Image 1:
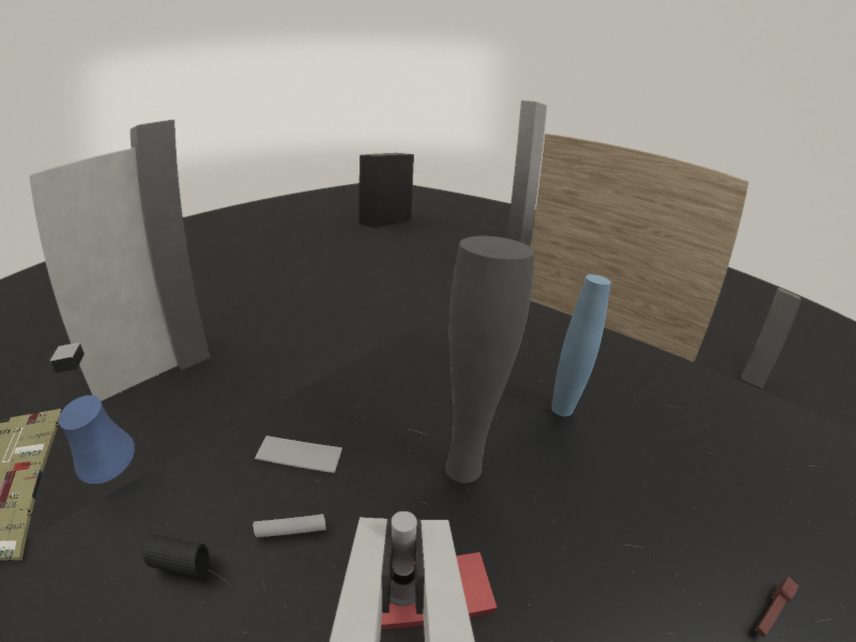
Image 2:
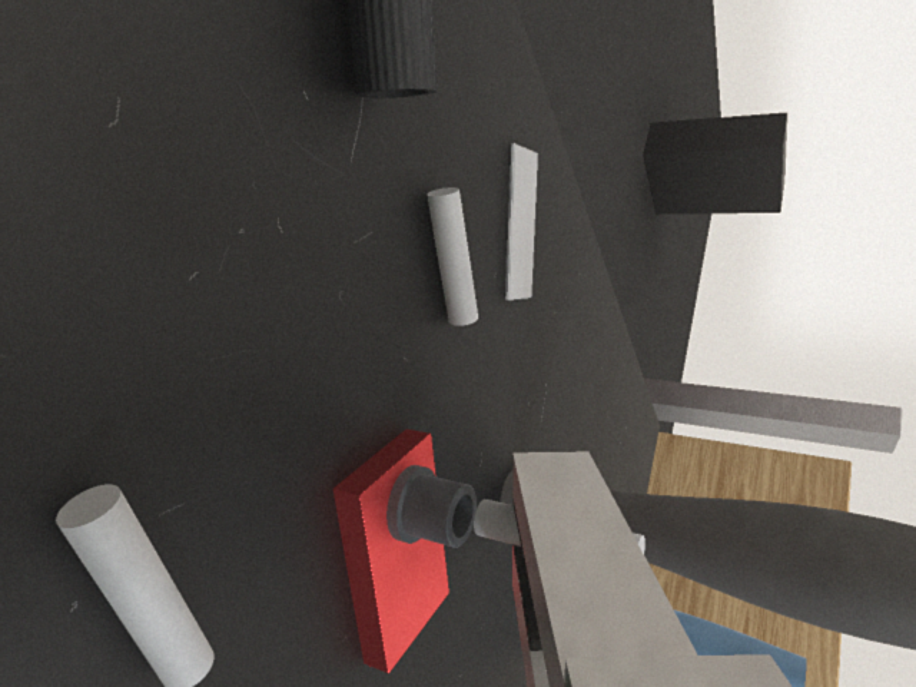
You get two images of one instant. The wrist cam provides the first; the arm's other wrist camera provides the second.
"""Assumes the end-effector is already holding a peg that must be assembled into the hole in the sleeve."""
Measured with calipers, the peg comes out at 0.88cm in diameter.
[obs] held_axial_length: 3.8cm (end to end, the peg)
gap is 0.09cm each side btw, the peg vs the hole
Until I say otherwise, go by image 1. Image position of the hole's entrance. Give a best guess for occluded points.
(403, 574)

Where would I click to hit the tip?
(403, 566)

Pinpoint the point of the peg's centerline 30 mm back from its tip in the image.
(403, 532)

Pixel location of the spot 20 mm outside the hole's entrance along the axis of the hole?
(403, 554)

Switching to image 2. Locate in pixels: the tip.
(482, 517)

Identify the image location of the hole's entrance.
(463, 516)

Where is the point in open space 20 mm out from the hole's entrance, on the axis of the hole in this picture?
(538, 535)

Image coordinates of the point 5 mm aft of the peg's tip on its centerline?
(500, 521)

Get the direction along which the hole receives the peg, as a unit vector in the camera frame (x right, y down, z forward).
[-0.87, -0.09, 0.48]

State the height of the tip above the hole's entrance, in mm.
4 mm

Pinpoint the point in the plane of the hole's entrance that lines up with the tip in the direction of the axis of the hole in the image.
(466, 513)

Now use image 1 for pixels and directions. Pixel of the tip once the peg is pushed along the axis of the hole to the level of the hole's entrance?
(403, 570)

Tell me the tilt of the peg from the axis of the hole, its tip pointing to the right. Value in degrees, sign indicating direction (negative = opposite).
0

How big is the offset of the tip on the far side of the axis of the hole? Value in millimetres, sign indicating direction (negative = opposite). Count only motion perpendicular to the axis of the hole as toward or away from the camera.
+2
